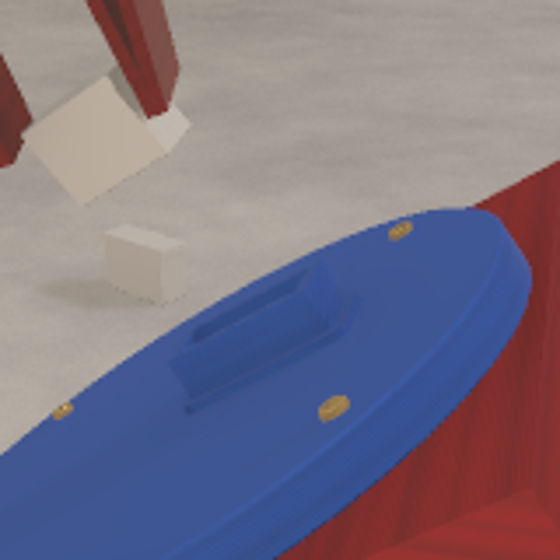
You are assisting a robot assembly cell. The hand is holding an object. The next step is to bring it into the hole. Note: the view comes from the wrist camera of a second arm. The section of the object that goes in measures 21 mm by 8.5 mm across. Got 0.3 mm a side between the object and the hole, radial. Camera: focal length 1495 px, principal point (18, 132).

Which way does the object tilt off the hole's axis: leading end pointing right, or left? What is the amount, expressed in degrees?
6° right
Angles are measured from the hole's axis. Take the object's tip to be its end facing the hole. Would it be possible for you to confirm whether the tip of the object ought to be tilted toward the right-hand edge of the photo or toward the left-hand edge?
It ought to be tilted toward the left-hand edge.
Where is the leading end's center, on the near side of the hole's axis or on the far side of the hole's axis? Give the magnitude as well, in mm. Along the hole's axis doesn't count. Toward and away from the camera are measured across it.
Hard to tell from this view: probably between 7 mm to the near side and 4 mm to the far side. I'd look again from closer, or from another side.
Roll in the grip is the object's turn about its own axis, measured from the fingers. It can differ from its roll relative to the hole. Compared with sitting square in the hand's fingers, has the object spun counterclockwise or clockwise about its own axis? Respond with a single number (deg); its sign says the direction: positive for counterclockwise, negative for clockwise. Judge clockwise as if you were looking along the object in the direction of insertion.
-18
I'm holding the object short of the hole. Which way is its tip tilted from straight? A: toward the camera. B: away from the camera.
B
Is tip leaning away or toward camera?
away
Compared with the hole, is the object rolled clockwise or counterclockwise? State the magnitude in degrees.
18° clockwise
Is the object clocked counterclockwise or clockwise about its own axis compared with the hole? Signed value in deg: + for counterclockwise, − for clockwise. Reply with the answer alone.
-18
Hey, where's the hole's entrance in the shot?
(243, 310)
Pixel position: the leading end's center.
(136, 167)
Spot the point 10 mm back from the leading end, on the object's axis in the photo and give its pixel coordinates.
(95, 119)
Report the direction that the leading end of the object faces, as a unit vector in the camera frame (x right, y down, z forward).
[0.65, 0.76, 0.09]
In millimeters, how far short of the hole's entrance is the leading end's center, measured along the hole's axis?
28 mm
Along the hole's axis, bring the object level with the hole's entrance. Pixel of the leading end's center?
(234, 314)
